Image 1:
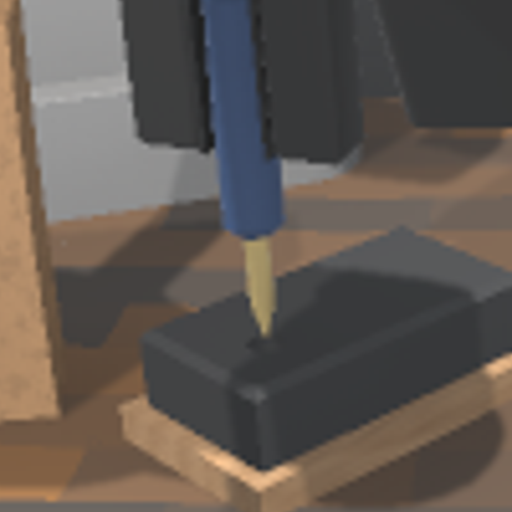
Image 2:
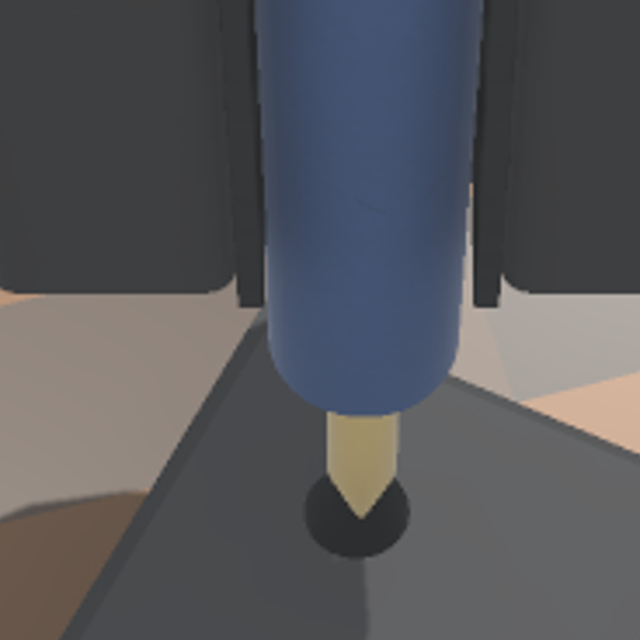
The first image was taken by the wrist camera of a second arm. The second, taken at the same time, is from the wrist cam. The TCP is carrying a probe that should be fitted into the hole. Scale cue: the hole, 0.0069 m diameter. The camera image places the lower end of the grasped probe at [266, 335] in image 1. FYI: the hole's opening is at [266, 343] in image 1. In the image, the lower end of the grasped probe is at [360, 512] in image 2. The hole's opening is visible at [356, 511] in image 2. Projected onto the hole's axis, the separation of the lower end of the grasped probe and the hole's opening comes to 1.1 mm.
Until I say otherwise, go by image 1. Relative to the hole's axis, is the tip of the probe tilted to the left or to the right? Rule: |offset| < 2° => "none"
none
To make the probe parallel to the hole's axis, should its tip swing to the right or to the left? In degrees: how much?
Left, 1°
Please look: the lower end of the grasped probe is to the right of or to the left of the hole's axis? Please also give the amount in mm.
0 mm
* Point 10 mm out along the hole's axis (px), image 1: [261, 292]
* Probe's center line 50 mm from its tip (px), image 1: [240, 66]
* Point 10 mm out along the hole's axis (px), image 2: [356, 435]
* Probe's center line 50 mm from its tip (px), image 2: [368, 38]
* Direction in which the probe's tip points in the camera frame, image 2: [-0.01, 0.49, 0.87]
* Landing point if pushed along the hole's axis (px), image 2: [360, 521]
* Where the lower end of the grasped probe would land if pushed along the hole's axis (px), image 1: [266, 341]
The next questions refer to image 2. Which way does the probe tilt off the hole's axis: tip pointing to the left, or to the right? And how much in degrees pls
Left, 1°
